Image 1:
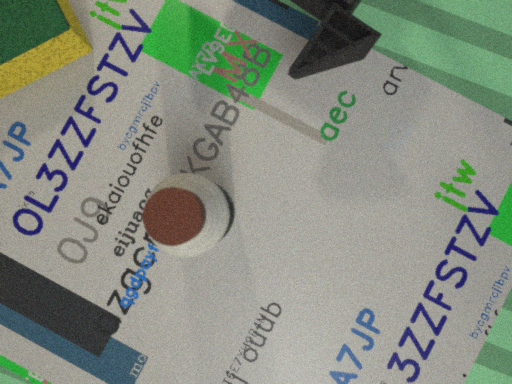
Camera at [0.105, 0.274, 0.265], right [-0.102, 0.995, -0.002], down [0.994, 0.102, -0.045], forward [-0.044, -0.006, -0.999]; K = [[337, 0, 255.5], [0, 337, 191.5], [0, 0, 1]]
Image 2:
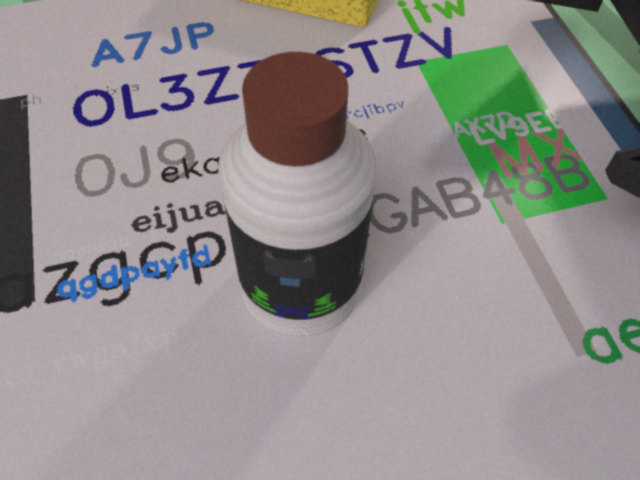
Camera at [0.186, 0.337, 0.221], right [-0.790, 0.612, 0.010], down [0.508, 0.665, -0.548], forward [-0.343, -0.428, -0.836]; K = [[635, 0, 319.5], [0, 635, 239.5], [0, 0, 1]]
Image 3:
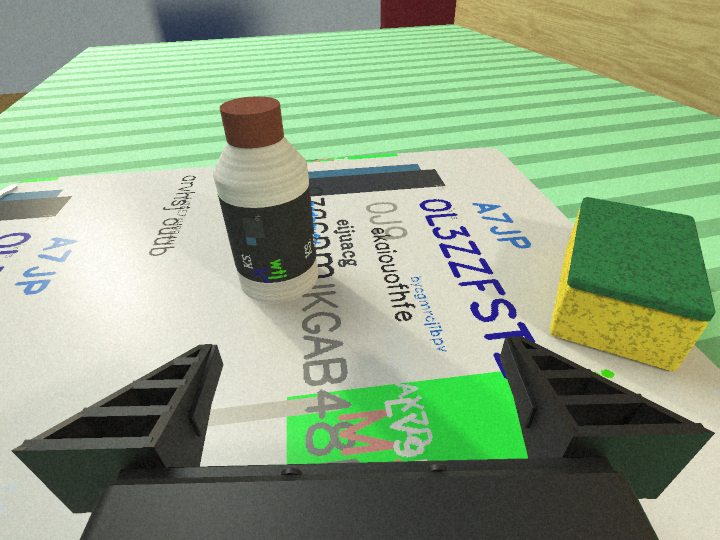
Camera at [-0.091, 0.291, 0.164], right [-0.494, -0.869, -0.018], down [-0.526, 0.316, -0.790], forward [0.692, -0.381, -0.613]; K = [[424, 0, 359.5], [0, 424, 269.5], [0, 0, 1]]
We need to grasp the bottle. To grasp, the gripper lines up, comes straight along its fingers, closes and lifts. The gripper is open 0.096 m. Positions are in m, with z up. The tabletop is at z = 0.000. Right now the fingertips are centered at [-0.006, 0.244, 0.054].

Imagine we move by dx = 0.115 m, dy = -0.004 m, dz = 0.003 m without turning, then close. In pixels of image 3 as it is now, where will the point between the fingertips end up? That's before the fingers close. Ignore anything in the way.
[259, 201]

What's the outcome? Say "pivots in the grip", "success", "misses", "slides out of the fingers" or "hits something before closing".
success

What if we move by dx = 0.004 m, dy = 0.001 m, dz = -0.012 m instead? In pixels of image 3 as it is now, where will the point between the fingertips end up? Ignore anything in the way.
[354, 365]

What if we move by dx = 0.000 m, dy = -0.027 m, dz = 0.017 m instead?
[428, 287]
